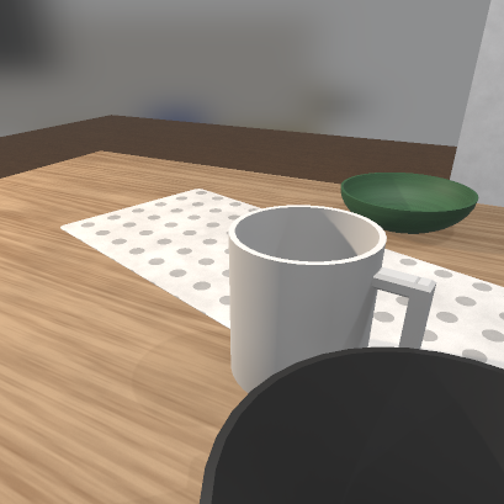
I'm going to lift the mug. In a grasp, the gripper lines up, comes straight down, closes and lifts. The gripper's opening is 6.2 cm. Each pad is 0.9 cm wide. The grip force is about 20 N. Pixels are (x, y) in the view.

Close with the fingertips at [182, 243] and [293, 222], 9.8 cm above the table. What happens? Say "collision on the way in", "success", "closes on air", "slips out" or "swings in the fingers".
closes on air
